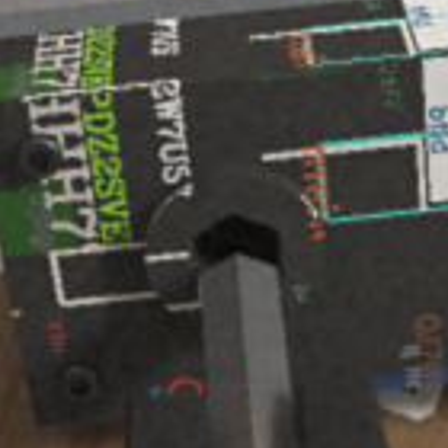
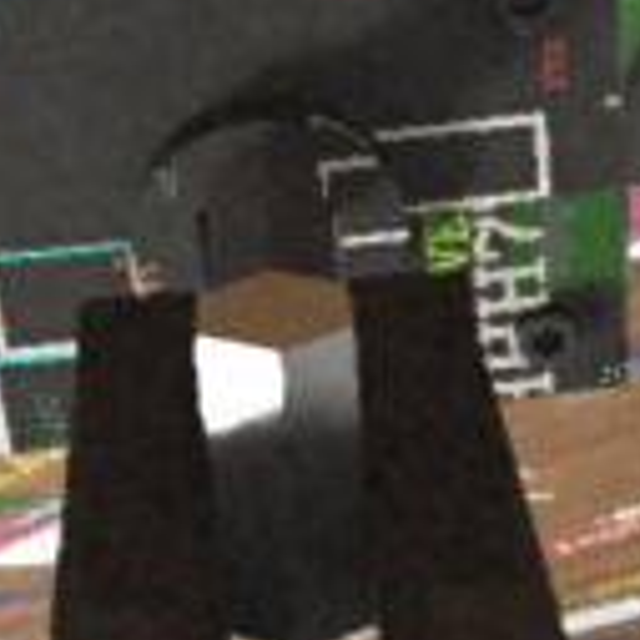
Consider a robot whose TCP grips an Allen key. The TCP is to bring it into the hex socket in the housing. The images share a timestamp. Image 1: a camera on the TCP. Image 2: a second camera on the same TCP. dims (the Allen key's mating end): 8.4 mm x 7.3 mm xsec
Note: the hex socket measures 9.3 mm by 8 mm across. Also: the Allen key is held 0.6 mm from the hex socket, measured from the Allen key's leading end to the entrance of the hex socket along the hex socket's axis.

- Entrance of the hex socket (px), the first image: (236, 257)
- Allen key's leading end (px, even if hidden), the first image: (239, 284)
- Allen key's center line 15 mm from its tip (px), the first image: (248, 391)
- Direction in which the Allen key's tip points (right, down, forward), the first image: [-0.11, -0.54, 0.83]
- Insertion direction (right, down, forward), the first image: [-0.10, -0.43, 0.90]
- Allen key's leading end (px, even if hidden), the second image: (266, 208)
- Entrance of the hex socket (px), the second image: (269, 237)
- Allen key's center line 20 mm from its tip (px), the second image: (279, 368)
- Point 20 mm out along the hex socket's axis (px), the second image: (287, 436)
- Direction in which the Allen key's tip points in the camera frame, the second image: [-0.09, -0.31, 0.95]
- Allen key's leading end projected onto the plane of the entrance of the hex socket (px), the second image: (266, 203)
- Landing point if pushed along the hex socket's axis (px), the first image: (239, 281)

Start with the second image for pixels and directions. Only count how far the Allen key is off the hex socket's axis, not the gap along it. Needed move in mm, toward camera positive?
-3 mm

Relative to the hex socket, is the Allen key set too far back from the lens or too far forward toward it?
Too far forward toward the lens, 3 mm.

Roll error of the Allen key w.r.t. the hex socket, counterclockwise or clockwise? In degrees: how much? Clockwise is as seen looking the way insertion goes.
2° clockwise

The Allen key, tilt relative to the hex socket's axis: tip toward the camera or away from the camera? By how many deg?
7° away
